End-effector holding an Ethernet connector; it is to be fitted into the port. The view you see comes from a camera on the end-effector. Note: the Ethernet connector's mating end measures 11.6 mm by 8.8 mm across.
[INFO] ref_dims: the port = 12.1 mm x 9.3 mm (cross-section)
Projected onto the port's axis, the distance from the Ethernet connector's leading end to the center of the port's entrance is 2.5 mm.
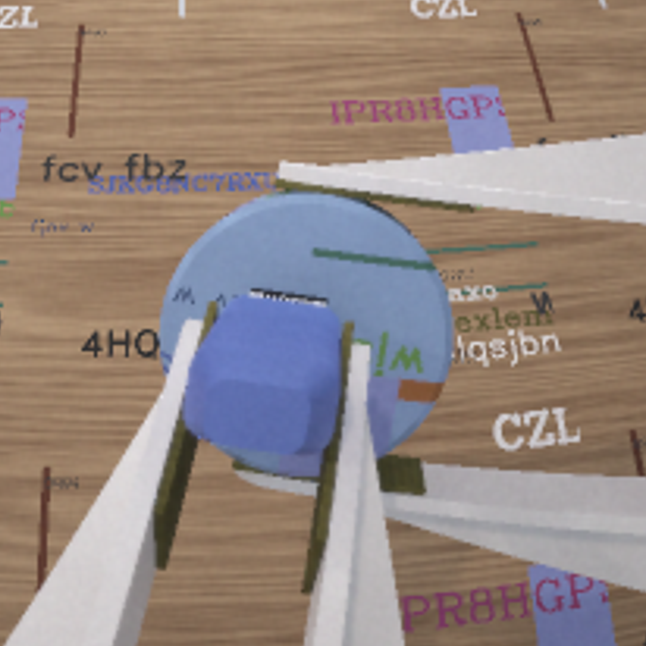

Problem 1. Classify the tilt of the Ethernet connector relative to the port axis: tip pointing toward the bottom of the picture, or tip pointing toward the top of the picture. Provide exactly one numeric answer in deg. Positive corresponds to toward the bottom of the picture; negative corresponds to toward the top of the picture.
0
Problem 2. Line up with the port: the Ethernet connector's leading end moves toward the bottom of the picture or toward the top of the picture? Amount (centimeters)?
down, 0.01 cm
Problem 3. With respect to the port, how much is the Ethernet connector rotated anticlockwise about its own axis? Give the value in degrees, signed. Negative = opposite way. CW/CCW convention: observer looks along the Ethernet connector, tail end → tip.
0
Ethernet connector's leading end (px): (285, 317)
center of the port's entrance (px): (286, 315)
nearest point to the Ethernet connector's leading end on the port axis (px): (285, 318)
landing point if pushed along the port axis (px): (286, 314)
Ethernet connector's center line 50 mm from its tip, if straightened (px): (257, 412)
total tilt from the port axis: 0 deg
